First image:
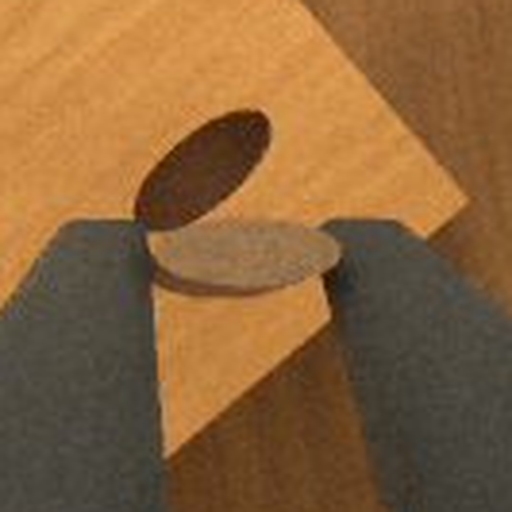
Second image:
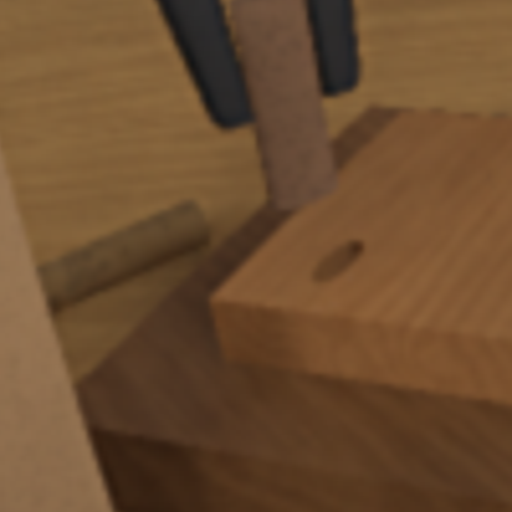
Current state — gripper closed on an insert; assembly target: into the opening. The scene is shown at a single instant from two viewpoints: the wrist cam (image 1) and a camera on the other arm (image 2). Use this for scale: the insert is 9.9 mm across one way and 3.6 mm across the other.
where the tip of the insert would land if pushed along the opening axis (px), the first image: (216, 270)
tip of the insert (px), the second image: (305, 197)

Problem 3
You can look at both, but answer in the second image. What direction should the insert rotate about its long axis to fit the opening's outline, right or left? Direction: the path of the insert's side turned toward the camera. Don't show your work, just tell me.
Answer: right

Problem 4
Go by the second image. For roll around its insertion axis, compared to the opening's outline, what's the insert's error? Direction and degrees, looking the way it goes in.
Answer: Clockwise 40.0°
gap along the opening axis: 7.2 mm
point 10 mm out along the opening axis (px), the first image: (208, 165)
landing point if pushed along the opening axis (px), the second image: (314, 243)

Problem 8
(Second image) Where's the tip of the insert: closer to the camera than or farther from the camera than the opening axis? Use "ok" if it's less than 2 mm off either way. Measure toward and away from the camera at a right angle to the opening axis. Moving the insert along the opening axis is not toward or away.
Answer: farther
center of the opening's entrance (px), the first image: (202, 170)

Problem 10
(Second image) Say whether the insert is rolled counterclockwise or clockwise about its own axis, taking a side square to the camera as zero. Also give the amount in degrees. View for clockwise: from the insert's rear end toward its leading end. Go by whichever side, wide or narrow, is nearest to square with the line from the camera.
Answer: Unclear from this view: probably between 3.0 deg counterclockwise and 36.0 deg counterclockwise. I'd look again from closer, or from another side.
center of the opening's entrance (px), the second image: (337, 261)
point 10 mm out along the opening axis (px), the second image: (323, 196)
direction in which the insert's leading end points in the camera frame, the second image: [0.08, 0.78, 0.62]
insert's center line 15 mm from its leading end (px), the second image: (285, 99)

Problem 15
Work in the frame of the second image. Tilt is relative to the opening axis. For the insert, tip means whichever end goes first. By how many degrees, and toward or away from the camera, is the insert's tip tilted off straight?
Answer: 2.1 degrees, away from the camera.

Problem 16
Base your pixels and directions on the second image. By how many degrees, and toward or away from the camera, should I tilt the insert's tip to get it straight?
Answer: 2.1 degrees, toward the camera.
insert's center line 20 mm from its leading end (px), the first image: (237, 259)
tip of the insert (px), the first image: (221, 270)

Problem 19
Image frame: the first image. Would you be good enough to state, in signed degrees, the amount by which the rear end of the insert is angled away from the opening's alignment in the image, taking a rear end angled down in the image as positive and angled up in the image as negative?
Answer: -2.2°
